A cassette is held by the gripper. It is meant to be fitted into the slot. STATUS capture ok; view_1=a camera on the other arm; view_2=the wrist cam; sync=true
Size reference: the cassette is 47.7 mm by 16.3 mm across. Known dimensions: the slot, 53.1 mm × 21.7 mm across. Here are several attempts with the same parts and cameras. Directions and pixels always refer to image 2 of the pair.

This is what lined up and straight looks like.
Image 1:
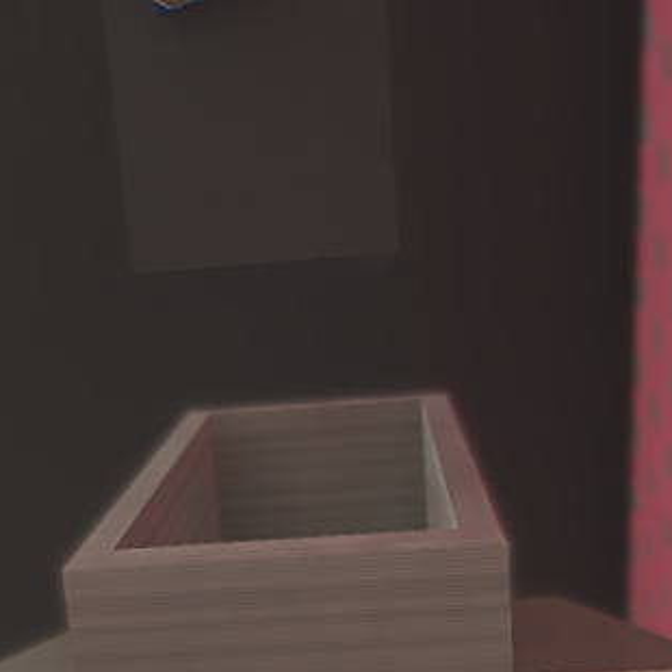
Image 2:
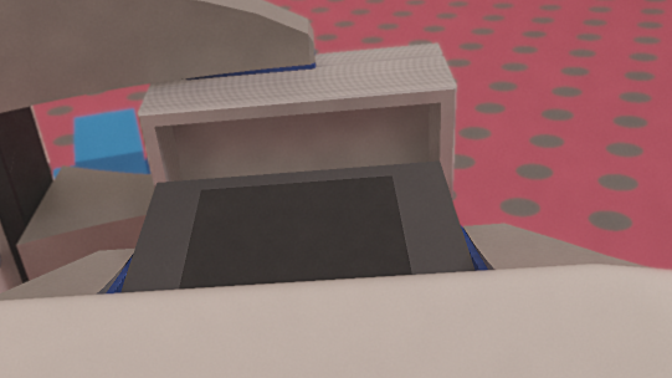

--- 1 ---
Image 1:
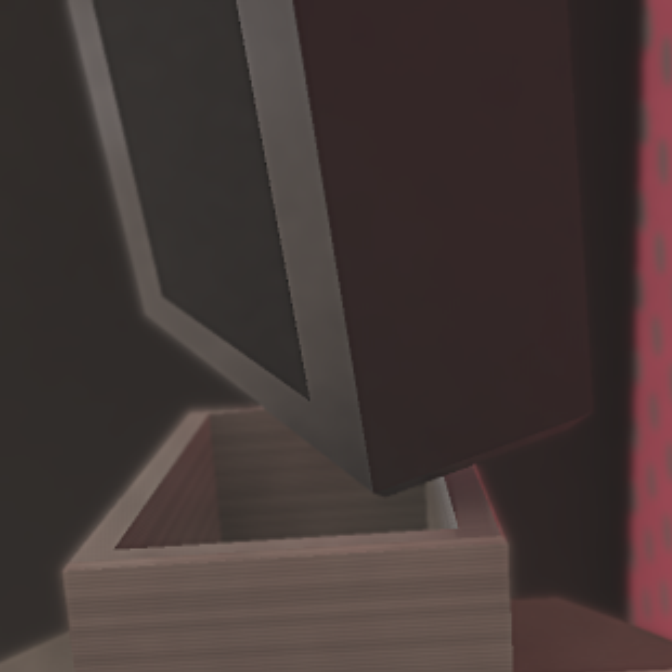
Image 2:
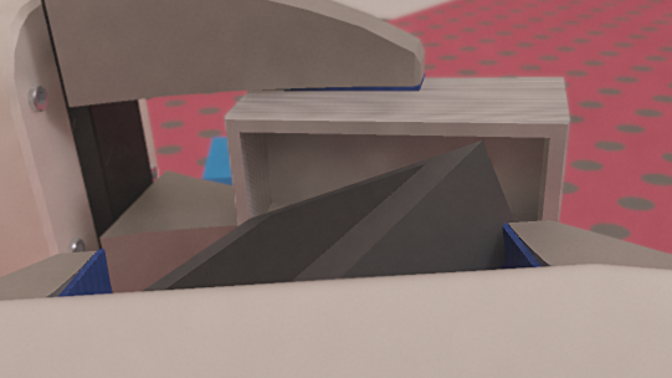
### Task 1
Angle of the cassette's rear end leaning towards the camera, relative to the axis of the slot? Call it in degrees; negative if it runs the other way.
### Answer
1
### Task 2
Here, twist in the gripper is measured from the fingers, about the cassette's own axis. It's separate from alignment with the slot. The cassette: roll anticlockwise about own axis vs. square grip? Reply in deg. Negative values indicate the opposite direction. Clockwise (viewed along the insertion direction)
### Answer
22
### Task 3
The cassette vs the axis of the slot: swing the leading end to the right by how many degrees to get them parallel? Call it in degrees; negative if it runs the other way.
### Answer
-15
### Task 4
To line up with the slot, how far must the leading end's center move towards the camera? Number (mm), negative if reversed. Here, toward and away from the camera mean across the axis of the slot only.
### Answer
3.2
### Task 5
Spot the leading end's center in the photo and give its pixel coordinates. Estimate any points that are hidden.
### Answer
(373, 224)
